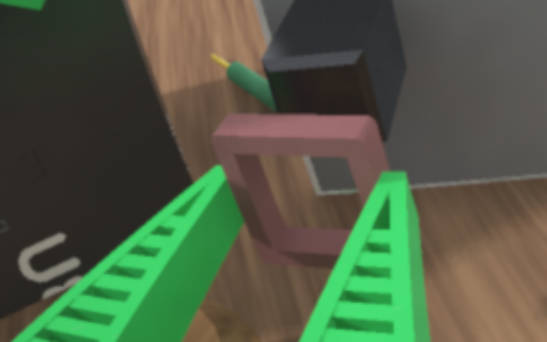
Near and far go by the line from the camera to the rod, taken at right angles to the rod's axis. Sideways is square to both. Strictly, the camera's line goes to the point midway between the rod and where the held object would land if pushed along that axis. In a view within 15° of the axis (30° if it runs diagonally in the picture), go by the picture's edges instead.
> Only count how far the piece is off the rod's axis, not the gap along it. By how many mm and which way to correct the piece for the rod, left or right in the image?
3.7 mm left
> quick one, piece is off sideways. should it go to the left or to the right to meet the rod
to the left
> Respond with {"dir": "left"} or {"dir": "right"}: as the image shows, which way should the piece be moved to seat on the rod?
{"dir": "left"}
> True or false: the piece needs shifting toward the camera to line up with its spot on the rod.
True
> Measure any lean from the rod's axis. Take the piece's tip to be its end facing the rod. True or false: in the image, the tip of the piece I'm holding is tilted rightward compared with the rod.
True
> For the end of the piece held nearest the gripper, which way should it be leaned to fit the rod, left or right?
right
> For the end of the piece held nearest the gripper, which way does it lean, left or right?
left
